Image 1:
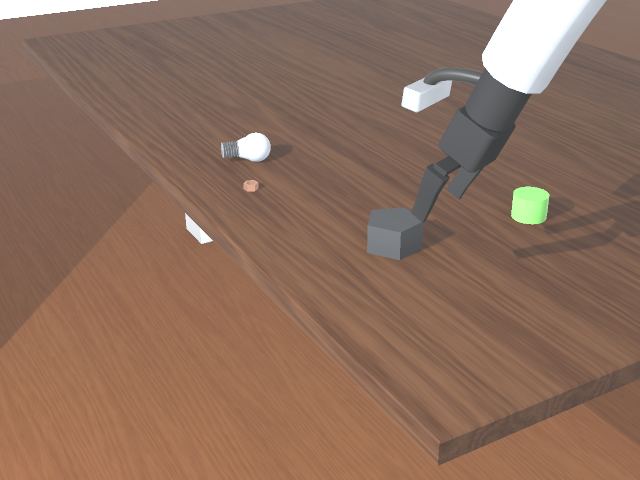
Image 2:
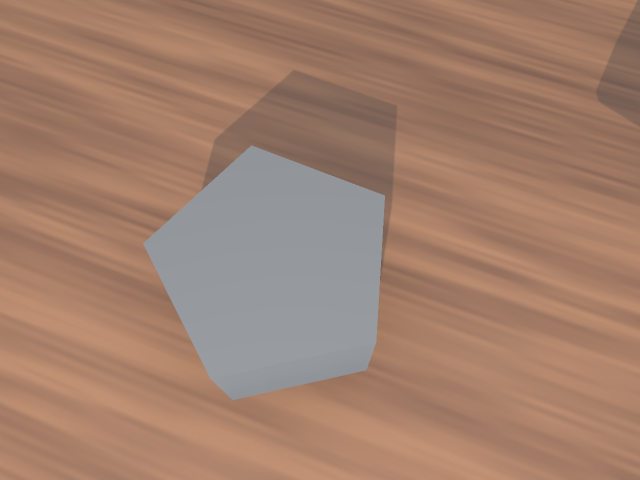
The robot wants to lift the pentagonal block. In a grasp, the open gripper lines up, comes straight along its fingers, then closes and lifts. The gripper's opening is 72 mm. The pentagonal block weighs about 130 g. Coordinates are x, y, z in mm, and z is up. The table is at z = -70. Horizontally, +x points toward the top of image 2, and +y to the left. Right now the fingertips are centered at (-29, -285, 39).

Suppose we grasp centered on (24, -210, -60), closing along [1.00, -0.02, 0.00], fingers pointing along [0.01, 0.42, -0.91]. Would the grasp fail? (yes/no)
no
